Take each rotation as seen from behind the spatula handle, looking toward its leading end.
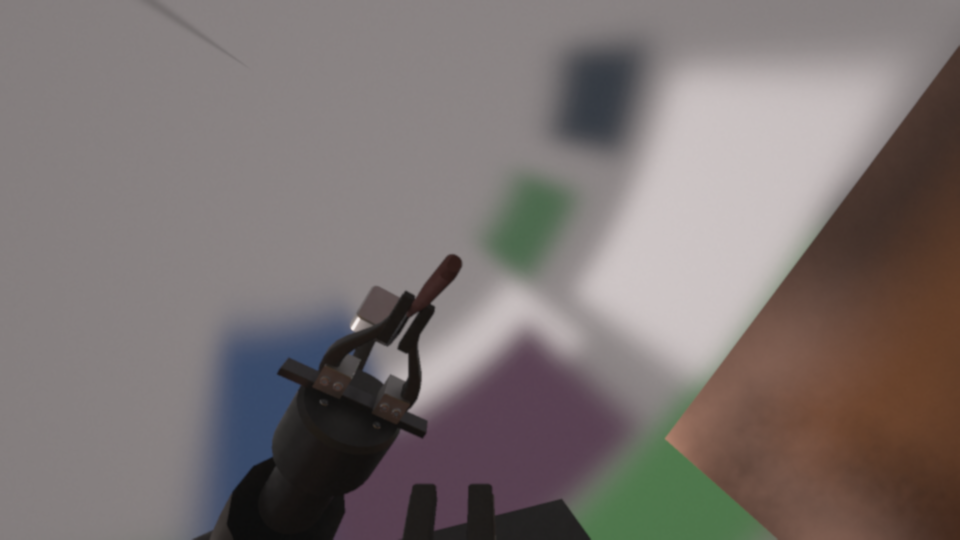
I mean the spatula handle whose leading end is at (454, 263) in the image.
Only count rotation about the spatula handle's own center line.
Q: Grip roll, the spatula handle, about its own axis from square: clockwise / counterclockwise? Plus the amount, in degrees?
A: 4.4 deg counterclockwise
